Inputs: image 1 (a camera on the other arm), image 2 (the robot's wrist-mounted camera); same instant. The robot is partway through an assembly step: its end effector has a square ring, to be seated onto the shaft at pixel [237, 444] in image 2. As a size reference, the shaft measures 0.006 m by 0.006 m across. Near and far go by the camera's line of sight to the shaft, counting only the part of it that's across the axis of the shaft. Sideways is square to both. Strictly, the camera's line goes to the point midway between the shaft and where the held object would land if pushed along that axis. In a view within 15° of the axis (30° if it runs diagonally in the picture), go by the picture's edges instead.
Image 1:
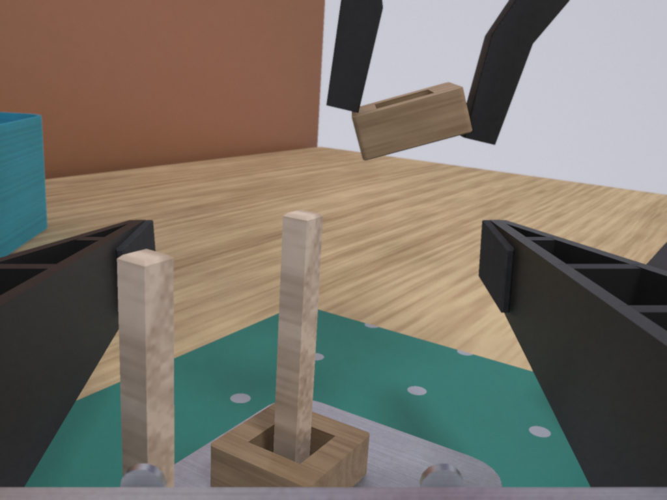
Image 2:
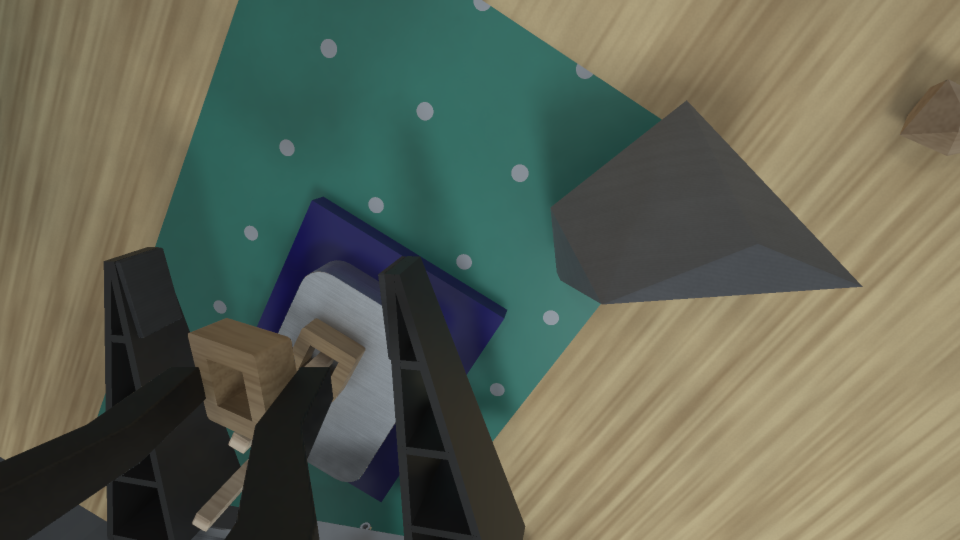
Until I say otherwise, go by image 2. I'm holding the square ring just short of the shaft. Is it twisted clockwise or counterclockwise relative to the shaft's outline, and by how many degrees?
Counterclockwise, 30 degrees.
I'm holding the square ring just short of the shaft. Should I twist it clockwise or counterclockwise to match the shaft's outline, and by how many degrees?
Clockwise, 30 degrees.
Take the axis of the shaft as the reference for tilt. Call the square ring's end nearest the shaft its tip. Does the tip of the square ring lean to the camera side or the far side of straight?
It leans to the camera side, by 15°.
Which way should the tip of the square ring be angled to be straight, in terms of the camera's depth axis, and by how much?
Away from the camera, 15°
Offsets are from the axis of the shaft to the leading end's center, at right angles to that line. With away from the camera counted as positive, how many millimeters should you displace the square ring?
43.4 mm
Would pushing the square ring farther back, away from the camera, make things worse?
No
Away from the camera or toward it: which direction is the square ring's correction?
Away from the camera.
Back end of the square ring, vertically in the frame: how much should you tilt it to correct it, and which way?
12°, down
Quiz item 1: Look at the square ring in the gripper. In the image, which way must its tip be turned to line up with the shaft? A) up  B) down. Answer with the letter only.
A
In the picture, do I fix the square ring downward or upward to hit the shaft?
Fix it downward in the picture.
